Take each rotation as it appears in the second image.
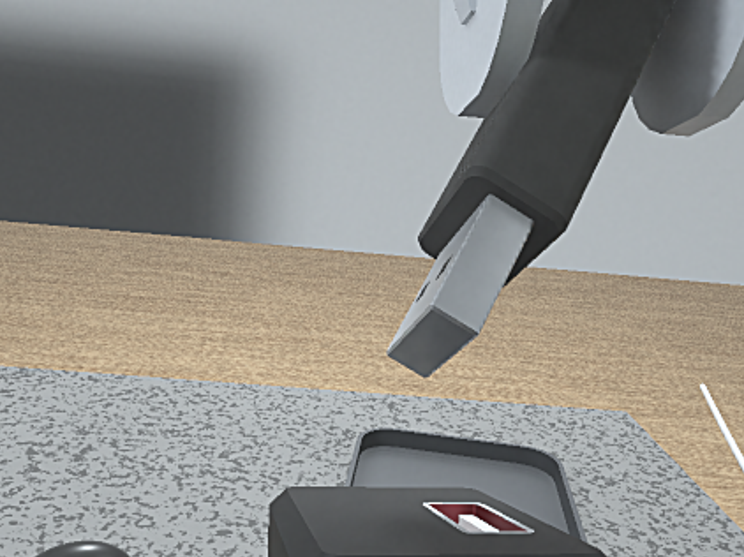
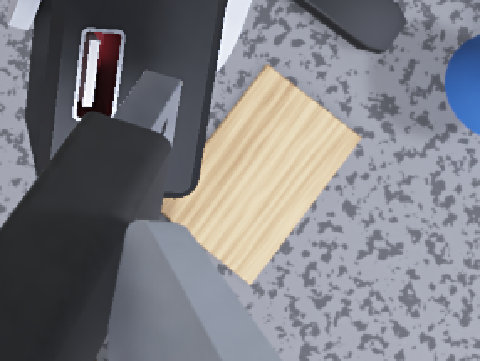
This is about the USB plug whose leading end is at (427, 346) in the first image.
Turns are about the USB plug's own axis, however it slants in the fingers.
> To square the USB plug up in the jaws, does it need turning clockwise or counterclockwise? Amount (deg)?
Clockwise, 5.3 degrees

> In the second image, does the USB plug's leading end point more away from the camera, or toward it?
Away

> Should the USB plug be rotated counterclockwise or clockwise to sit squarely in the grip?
Clockwise
